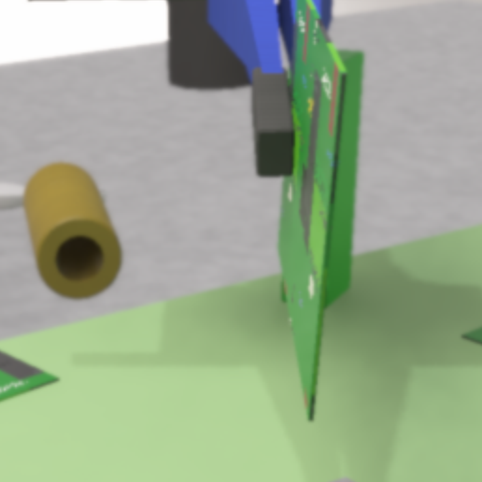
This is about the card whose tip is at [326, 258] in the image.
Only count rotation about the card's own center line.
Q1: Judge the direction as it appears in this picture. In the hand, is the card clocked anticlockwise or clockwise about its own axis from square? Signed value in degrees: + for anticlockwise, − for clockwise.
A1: -3
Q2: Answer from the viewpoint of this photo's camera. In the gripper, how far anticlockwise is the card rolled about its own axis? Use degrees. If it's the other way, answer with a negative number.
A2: -3
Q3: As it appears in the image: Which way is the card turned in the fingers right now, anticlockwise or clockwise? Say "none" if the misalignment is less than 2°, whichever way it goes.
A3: clockwise
